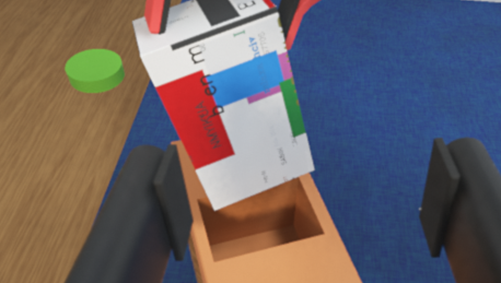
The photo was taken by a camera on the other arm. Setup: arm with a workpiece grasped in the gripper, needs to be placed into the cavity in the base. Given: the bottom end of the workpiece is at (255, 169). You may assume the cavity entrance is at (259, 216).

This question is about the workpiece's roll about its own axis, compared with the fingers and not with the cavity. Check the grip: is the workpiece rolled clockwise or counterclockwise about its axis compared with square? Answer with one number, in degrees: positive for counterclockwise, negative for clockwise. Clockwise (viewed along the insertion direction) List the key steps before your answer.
Across its bottom, its midline runs from (207, 188) to (302, 150)
Square in the fingers, that would run from (208, 191) to (300, 148)
So it's rolled about 5° clockwise
Final answer: -5

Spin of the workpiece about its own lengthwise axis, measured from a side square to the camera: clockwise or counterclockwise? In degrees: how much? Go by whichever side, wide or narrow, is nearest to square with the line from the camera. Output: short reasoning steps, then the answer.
Across its bottom, its midline runs from (207, 188) to (302, 150)
Square to the camera, that would run from (206, 186) to (303, 152)
So it's rolled about 4° counterclockwise
Final answer: 4° counterclockwise

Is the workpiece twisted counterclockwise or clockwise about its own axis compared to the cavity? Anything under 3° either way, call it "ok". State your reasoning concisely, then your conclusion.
Across its bottom, its midline runs from (207, 188) to (302, 150)
Matched to the cavity, that would run from (207, 187) to (302, 151)
So it's rolled about 1° counterclockwise
Final answer: ok

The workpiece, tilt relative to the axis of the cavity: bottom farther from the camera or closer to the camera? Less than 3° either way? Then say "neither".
closer

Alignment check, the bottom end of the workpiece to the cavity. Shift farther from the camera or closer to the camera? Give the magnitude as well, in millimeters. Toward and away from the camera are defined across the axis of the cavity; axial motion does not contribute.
15.6 mm closer

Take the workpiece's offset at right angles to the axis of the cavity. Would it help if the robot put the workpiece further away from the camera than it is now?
No
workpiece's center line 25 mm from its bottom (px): (242, 132)
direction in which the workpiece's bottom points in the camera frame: [0.21, 0.68, 0.70]
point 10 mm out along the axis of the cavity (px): (259, 205)

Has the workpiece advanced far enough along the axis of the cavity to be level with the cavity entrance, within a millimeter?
no
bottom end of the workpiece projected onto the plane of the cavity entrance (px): (255, 193)
